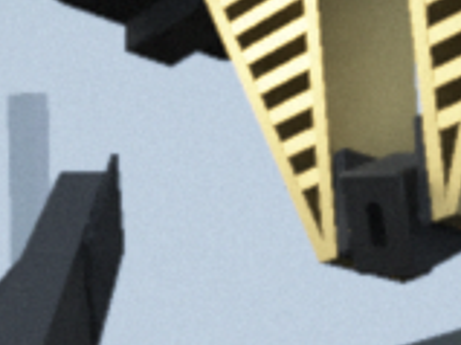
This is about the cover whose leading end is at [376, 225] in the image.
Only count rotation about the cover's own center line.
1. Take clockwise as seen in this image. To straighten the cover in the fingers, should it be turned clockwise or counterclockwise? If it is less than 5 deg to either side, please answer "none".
Counterclockwise
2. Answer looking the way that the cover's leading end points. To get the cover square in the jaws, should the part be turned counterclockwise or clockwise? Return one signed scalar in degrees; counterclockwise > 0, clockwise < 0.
-17.3
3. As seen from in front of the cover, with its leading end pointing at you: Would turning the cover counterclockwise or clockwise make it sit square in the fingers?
Counterclockwise
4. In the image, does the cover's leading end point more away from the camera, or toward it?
Toward
